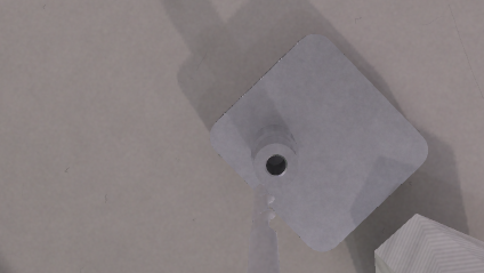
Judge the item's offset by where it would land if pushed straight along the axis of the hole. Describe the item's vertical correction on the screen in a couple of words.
Move it up
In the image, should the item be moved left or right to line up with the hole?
Right
